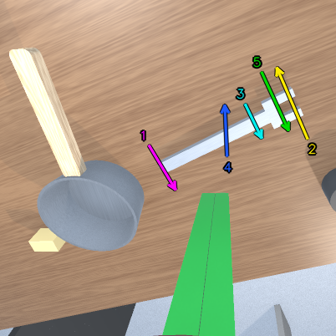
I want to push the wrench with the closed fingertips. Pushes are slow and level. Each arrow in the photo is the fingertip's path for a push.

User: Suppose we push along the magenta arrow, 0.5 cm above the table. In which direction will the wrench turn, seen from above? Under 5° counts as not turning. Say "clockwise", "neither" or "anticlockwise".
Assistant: anticlockwise
